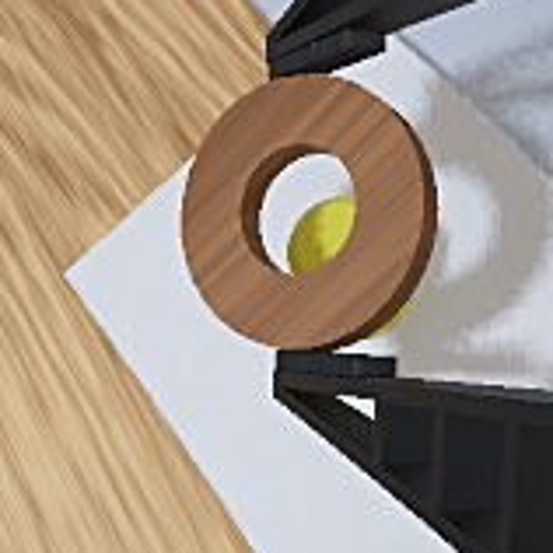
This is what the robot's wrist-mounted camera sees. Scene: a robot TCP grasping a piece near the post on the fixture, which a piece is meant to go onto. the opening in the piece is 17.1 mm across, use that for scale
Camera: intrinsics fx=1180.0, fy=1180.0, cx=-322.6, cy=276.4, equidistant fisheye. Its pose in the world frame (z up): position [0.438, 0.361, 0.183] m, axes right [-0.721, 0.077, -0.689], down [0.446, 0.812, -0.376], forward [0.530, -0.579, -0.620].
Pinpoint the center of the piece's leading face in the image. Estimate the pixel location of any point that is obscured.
x=315, y=217
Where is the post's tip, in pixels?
x=334, y=241
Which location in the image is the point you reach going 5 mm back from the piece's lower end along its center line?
x=299, y=210
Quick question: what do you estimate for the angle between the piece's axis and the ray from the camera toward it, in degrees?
27.0
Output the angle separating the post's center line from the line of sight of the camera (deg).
28.5
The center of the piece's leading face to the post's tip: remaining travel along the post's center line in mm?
15 mm
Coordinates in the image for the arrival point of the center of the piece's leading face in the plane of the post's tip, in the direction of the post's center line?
x=342, y=260
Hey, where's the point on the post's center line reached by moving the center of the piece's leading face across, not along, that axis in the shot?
x=305, y=196
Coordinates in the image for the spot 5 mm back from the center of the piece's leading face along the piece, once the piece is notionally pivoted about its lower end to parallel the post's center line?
x=304, y=201
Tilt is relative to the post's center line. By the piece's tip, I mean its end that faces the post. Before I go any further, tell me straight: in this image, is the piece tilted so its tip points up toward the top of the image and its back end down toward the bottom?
Yes
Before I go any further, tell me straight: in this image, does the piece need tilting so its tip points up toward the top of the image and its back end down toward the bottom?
No
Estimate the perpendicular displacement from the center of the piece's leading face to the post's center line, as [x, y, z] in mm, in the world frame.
[0.0, -3.5, 0.0]
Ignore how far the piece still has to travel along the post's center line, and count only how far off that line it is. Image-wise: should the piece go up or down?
Up
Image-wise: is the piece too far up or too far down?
Too far down
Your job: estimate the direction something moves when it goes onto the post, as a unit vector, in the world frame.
[0.00, 0.00, -1.00]
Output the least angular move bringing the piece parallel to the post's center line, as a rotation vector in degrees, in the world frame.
[8, -13, 0]
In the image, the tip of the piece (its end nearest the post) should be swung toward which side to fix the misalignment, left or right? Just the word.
left
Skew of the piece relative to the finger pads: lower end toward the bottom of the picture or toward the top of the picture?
down
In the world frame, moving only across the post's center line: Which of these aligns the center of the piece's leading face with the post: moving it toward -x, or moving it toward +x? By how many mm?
0 mm
